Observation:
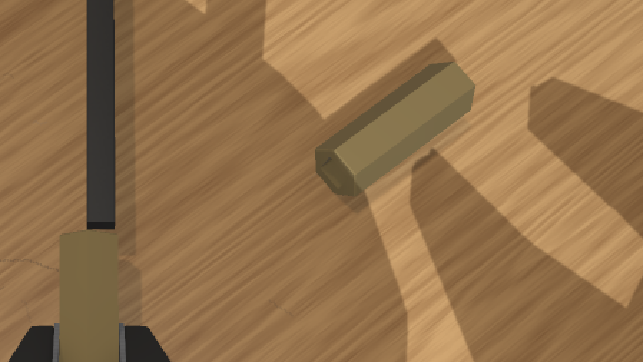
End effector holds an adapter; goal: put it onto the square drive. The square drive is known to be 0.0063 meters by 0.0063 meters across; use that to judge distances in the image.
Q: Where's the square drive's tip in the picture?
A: [100, 225]
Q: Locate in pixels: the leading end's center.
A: [89, 238]
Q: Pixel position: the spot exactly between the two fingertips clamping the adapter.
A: [89, 337]
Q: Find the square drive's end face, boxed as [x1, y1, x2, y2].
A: [86, 221, 115, 229]
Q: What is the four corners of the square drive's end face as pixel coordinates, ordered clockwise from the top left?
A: [86, 221], [115, 221], [114, 229], [86, 229]
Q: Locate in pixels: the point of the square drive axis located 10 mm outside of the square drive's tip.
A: [100, 269]
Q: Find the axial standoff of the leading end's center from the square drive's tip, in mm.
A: 3.1
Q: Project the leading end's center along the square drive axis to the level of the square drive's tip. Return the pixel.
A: [89, 225]
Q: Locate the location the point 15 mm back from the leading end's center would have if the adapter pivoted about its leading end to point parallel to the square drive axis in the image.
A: [89, 304]
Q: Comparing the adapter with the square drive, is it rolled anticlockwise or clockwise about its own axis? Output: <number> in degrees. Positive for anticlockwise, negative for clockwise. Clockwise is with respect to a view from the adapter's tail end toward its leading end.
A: -28
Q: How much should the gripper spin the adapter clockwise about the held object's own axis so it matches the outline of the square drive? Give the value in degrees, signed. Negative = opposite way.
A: -28
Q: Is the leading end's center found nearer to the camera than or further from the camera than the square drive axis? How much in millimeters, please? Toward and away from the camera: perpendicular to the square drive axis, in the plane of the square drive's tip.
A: 0.6 mm nearer
